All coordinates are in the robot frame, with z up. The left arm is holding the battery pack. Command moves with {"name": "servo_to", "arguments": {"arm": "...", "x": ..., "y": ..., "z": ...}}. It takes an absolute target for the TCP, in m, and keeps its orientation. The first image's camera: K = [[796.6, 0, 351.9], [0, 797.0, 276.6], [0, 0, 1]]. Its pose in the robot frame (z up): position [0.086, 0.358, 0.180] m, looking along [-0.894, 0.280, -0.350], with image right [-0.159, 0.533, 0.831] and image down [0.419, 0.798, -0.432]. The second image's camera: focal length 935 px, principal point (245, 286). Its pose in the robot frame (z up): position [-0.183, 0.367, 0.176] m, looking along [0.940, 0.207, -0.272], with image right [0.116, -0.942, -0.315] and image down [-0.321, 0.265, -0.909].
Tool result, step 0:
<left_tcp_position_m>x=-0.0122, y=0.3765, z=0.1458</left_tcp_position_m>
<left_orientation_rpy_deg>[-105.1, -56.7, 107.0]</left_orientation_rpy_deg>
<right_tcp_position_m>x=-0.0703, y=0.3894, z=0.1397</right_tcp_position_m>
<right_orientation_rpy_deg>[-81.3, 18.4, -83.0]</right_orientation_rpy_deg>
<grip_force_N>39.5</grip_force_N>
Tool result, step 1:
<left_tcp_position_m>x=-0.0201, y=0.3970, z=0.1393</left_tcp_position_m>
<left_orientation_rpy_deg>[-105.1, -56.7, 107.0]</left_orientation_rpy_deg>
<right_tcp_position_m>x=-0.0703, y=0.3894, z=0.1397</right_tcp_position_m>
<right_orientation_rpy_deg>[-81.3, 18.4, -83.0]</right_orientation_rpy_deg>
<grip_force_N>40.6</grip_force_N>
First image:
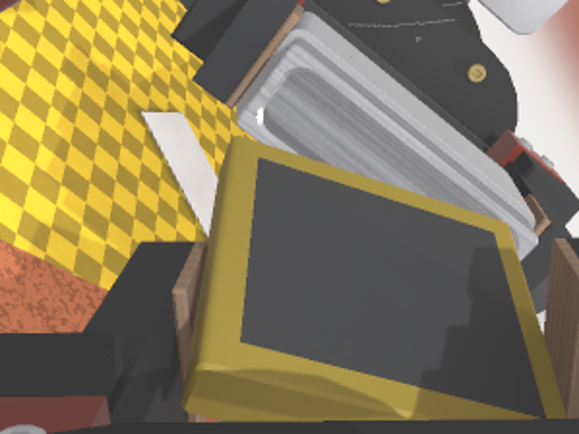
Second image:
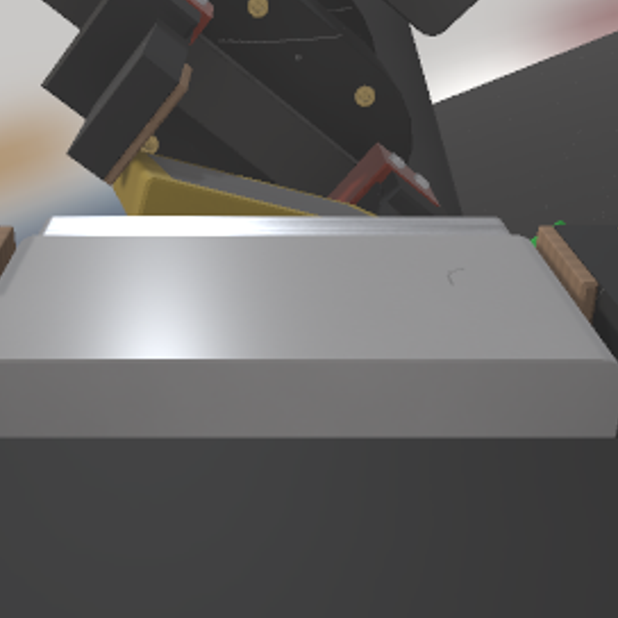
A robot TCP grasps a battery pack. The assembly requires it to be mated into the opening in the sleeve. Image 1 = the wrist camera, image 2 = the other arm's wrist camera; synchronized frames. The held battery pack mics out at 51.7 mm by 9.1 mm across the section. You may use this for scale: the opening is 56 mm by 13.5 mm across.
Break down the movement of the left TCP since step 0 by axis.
x=-0.0079, y=0.0205, z=-0.0065

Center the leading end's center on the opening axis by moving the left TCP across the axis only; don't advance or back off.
{"name": "servo_to", "arguments": {"arm": "left", "x": -0.0209, "y": 0.4014, "z": 0.1423}}

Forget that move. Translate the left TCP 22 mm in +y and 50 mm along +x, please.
{"name": "servo_to", "arguments": {"arm": "left", "x": 0.0299, "y": 0.4190, "z": 0.1393}}
